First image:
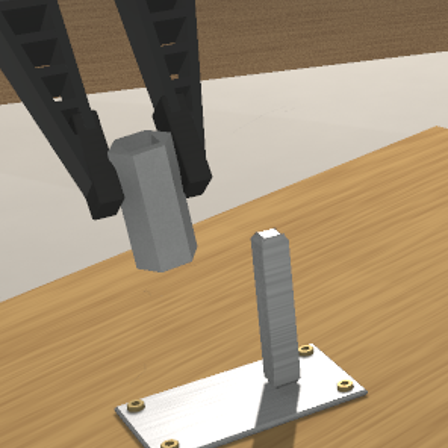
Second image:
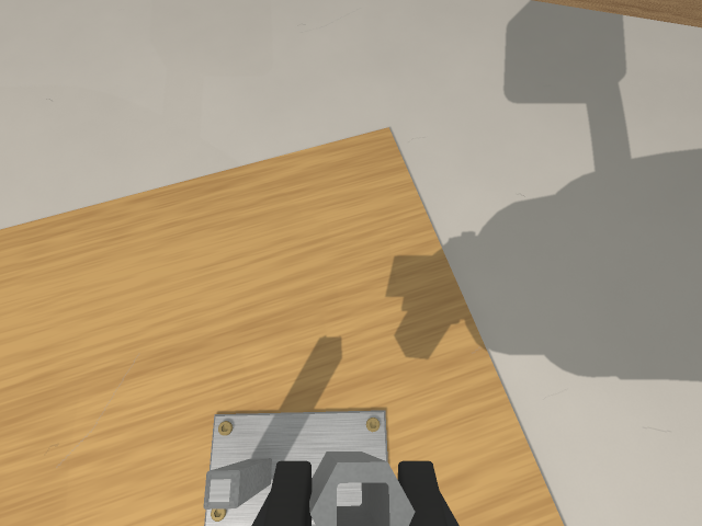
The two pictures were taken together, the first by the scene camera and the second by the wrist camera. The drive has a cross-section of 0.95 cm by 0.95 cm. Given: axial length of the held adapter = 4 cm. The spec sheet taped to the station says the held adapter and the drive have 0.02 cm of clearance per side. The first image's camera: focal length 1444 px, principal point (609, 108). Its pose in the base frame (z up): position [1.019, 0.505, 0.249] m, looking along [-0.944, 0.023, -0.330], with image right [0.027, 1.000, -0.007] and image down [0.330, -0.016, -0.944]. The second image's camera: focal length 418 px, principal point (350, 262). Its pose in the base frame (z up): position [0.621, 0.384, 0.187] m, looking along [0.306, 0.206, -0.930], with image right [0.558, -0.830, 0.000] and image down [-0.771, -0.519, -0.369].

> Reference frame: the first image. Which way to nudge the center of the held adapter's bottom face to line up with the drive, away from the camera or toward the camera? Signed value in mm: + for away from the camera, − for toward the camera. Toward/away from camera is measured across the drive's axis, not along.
12

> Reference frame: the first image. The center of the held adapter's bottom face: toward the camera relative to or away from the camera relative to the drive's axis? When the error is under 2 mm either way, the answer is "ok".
toward

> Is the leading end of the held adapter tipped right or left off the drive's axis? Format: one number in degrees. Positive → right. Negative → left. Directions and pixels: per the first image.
6
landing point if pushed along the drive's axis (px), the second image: (343, 484)
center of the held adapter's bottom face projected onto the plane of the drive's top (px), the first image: (168, 261)
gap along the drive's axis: 1 mm
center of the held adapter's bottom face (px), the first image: (167, 258)
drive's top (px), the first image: (269, 233)
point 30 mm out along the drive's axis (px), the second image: (177, 510)
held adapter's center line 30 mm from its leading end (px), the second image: (357, 504)
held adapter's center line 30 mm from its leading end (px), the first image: (146, 171)
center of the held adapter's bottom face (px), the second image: (343, 485)
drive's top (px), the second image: (220, 490)
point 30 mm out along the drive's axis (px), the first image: (261, 146)

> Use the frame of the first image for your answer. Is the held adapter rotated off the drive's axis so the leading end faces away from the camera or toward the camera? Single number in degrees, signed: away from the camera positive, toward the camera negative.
2

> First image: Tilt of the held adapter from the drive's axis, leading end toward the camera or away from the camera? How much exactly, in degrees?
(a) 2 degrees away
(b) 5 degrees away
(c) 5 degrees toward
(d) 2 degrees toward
a

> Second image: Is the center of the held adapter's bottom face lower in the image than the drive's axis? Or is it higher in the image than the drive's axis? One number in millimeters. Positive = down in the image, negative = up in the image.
-1

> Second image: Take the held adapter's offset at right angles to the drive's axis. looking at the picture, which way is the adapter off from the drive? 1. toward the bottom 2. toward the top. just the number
2

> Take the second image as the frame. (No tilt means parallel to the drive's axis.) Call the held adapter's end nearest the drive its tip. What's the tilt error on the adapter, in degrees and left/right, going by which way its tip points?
6° left

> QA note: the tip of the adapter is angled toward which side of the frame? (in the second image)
Left

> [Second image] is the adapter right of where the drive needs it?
yes

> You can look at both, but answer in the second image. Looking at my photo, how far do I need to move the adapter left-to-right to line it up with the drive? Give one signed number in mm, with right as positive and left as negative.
-34 mm
